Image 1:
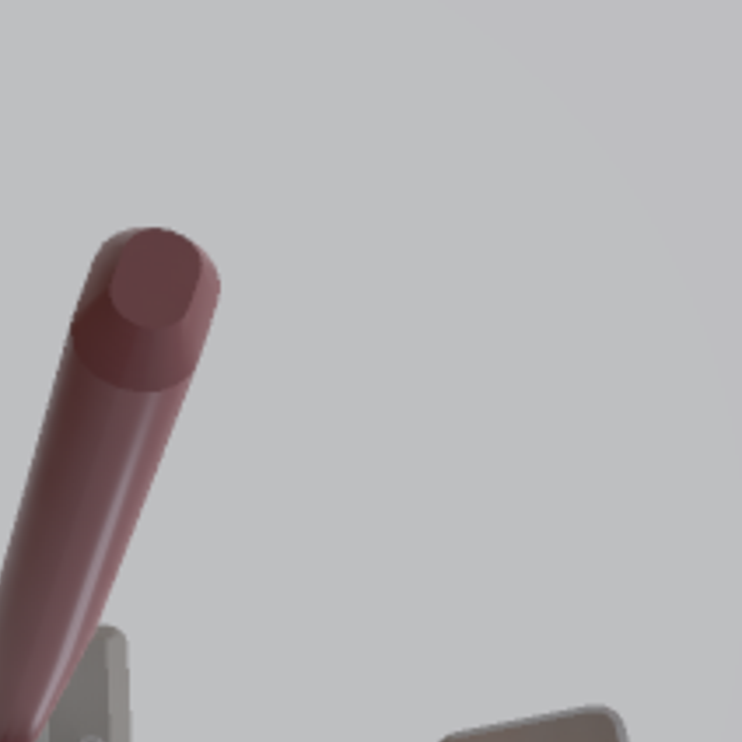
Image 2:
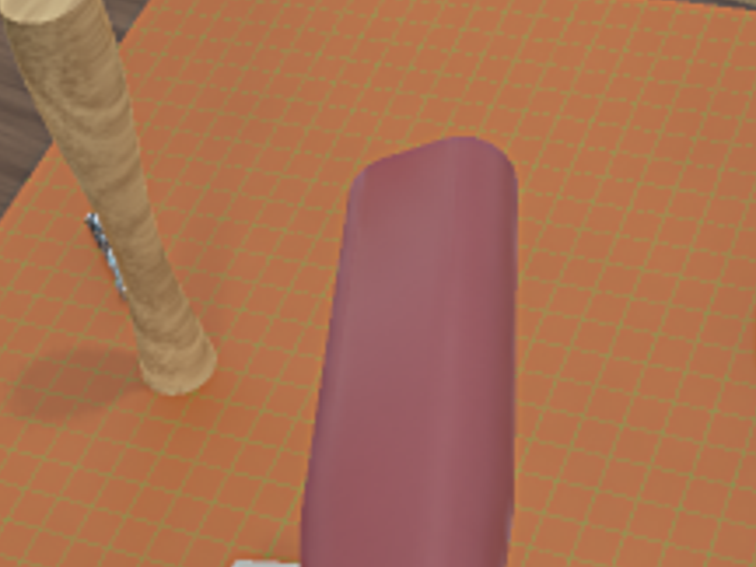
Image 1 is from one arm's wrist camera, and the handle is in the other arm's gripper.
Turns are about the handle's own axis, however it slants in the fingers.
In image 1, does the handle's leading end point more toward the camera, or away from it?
Toward
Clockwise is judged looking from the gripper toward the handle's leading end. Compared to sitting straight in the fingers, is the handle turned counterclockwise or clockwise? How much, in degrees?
Counterclockwise, 19 degrees
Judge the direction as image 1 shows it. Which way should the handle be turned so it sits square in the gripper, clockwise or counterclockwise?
Counterclockwise
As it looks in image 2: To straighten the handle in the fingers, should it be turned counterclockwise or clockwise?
Clockwise
